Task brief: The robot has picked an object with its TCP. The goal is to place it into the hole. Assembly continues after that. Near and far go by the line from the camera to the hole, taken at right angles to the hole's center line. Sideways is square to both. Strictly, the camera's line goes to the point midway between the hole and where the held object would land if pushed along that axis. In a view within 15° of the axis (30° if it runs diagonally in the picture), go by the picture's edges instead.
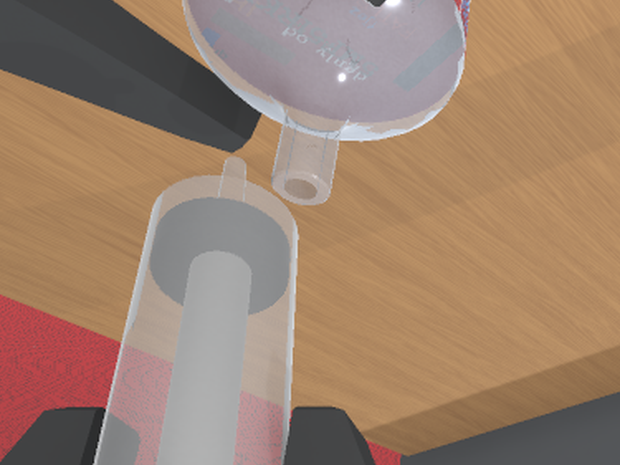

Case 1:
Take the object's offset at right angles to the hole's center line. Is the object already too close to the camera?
Yes

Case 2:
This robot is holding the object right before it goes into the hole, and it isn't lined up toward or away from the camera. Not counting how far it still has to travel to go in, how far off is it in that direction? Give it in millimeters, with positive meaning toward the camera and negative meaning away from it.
+2.9 mm

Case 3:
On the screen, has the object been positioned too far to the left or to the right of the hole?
It has been positioned too far to the left.

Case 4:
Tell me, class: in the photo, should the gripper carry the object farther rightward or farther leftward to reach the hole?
It should carry it farther rightward.

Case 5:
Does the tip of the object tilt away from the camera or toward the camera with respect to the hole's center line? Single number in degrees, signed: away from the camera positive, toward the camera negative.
17.9

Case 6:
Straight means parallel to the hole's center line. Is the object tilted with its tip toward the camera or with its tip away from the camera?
It's tilted 17.9° with its tip away from the camera.

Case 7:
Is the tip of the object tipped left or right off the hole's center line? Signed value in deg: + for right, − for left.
-3.9
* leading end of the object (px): (235, 164)
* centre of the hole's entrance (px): (300, 189)
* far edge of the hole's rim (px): (298, 198)

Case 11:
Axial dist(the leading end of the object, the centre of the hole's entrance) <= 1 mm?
yes
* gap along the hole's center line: 0.7 mm
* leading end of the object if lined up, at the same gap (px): (299, 192)
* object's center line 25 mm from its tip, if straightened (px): (206, 285)
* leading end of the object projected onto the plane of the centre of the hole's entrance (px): (236, 161)
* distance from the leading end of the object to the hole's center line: 11.7 mm
